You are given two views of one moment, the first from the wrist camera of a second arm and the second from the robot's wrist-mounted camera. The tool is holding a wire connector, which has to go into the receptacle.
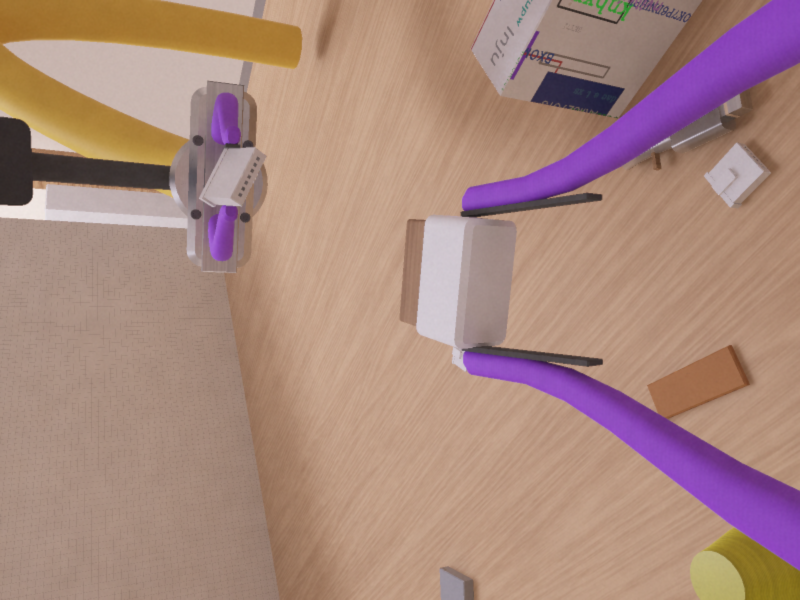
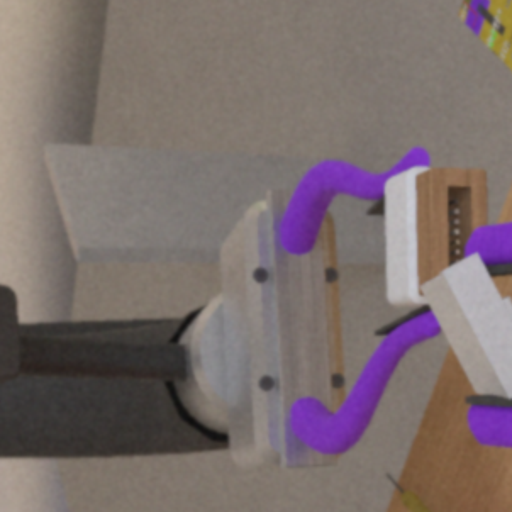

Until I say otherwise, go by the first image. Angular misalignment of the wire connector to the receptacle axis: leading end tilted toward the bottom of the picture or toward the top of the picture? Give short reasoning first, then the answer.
Leading end at x=249, y=176
10 mm back along its center line: x=231, y=176
If it were straight, that would be at x=236, y=176
The difference has a component of 1.0 px toward the bottom of the picture
At about 3.36 px/mm, that's 1.0 / 3.36 = 0.3 mm
Its tail end leans asin(0.3 / 10) = 2° that way, so its leading end points toward the top of the picture
Answer: Up
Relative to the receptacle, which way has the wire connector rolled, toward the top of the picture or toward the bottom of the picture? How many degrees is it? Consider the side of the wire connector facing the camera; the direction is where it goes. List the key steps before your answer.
Across its leading end, its midline runs from x=236, y=202 to x=261, y=151
Matched to the receptacle, that would run from x=248, y=206 to x=250, y=146
So it's rolled about 27° toward the top of the picture
Answer: Up, 27°
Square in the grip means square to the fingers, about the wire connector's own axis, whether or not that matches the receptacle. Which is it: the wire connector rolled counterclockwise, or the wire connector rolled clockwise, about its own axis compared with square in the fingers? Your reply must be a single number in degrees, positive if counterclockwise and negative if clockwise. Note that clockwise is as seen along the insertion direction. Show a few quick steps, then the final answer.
Across its leading end, its midline runs from x=236, y=202 to x=261, y=151
Square in the fingers, that would run from x=248, y=206 to x=250, y=146
So it's rolled about 27° counterclockwise
Answer: 27
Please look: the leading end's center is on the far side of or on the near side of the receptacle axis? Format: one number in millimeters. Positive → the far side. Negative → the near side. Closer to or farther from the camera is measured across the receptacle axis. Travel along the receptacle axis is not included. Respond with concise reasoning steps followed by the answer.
The first image: leading end at x=249, y=176, receptacle at x=422, y=270
The second image: leading end at x=461, y=332, receptacle at x=460, y=230
Let g be the gap along the axis, d the offset away from the first image's camera, and s the offset downward in the first image
s ≈ -18.5 mm
In the first image it looks 54.6 mm out along the axis: 0.62 g - 0.78 d - 0.08 s = 54.6
In the second image it looks -3.3 mm out along the axis: 0.4 g + 0.9 d + 0.17 s = -3.3
Solving: g = 54.8 mm, d = -24.5 mm
Answer: -24.5
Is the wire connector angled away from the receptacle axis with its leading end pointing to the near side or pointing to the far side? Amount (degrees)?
Far side, 9°
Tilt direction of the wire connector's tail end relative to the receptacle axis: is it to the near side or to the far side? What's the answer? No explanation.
Near side
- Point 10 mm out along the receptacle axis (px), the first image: x=398, y=265
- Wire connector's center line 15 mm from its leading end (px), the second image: x=489, y=329
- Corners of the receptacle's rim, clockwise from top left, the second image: x=447, y=185, x=471, y=186, x=473, y=275, x=449, y=275
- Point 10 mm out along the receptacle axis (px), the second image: x=480, y=225
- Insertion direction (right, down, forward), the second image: [-0.31, -0.01, 0.95]
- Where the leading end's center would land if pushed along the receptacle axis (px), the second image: x=348, y=335
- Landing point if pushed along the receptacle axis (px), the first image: x=344, y=178
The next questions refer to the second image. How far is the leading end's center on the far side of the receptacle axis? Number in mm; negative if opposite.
-26.1
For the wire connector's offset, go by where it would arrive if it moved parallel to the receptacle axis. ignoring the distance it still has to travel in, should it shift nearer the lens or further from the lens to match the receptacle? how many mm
further from the lens, 26.1 mm
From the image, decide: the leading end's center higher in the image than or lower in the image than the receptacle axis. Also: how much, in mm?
Lower, 16.3 mm
